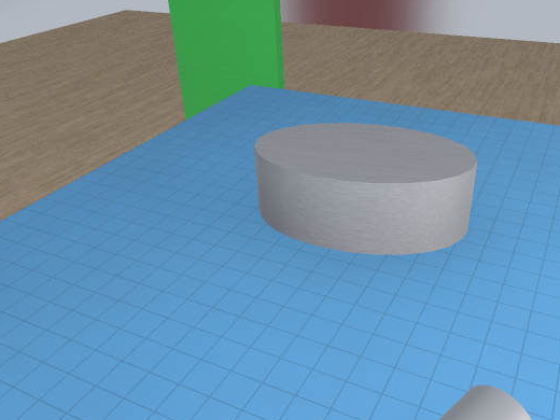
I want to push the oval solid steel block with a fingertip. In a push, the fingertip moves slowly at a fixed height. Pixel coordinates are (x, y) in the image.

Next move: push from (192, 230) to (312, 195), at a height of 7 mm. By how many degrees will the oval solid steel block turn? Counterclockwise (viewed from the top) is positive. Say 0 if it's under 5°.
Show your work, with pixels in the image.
In the image, it goes mostly right.
The center of mass is at (360, 183). Projected to the push's height, it's at (359, 203).
The push's line passes above the center of mass.
Pushing right, above the center of mass, turns it clockwise.
Answer: -22
